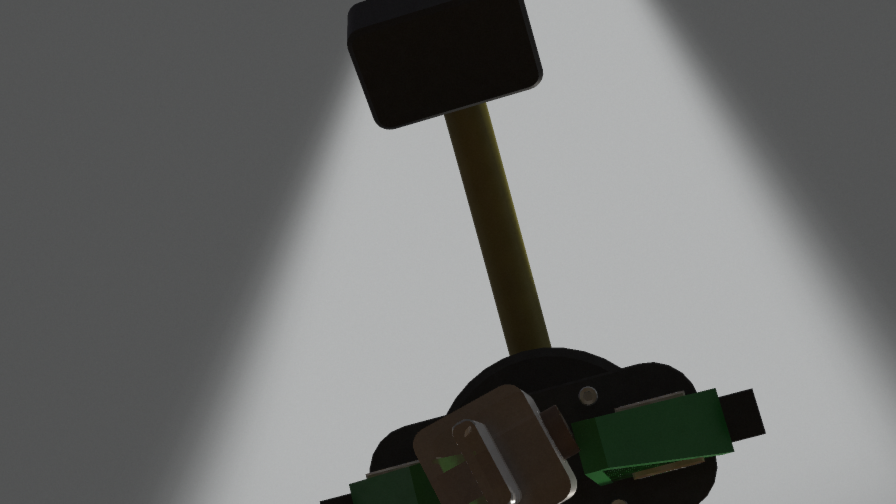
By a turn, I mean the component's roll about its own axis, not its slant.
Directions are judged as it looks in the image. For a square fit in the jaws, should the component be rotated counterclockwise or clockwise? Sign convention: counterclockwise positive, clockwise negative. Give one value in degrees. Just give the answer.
-14

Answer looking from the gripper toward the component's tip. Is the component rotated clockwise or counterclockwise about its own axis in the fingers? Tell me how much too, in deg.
Clockwise, 14 deg
